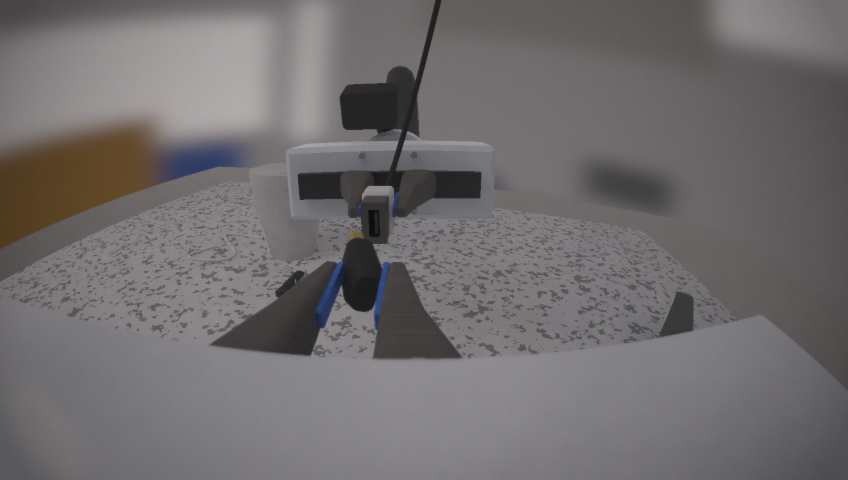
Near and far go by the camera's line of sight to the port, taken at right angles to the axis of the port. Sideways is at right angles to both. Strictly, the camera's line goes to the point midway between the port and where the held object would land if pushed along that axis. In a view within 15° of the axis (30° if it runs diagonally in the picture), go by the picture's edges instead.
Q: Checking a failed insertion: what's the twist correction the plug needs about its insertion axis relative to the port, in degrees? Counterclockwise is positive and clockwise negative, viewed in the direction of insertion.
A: 20°
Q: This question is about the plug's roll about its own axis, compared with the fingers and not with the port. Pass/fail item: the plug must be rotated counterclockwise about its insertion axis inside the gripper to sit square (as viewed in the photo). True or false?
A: True
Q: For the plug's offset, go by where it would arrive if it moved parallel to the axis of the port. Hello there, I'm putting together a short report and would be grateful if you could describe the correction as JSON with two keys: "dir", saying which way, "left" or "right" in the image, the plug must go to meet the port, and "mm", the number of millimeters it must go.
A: {"dir": "right", "mm": 4.6}
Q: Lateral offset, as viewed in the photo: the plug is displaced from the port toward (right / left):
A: Left
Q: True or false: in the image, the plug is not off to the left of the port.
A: False
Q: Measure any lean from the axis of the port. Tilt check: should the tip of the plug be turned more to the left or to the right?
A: right
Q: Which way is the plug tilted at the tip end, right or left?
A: Left
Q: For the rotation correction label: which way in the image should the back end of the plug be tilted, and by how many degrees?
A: Left, 16°
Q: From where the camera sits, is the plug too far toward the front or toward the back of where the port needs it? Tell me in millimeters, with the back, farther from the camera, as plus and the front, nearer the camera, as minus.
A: +5.5 mm
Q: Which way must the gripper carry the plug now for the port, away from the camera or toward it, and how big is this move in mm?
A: Toward the camera, 5.5 mm.
